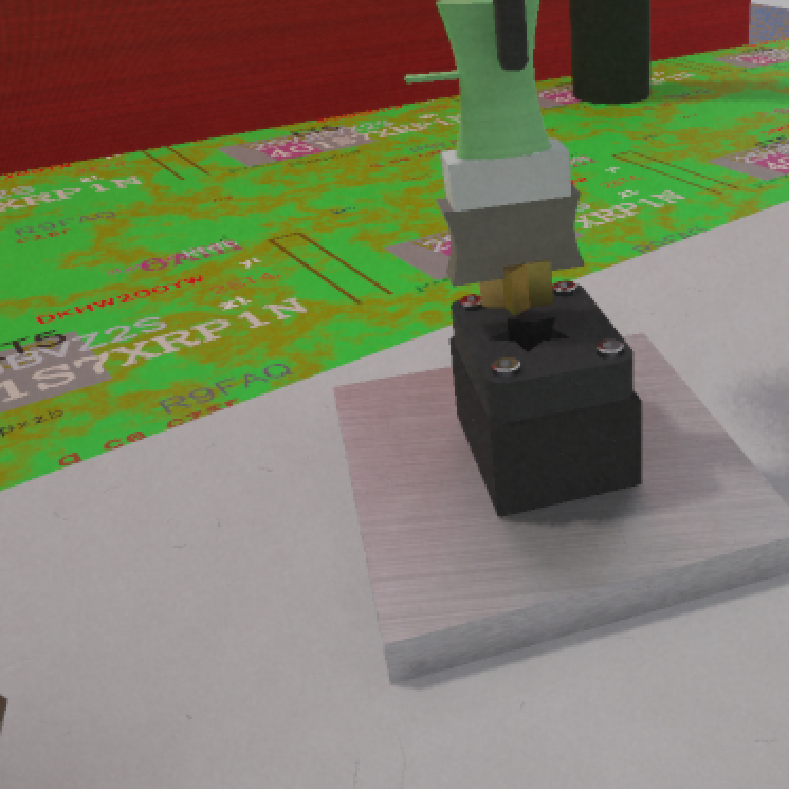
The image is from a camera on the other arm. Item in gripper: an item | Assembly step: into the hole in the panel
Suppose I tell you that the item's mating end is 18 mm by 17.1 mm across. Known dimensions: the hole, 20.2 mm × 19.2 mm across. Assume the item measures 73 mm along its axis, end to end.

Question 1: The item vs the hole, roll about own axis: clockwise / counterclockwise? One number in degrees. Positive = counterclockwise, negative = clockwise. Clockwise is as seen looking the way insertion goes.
-2
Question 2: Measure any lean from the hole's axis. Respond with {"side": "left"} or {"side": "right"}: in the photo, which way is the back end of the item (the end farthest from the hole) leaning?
{"side": "left"}
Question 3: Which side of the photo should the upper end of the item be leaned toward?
The right.
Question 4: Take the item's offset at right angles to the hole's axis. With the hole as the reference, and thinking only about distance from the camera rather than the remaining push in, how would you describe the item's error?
Further from the camera than the target
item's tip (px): [519, 301]
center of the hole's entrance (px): [530, 332]
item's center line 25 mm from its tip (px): [509, 206]
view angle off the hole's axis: 63 deg
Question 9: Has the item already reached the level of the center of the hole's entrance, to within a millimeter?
no
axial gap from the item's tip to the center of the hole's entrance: 5.7 mm
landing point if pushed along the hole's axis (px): [520, 321]
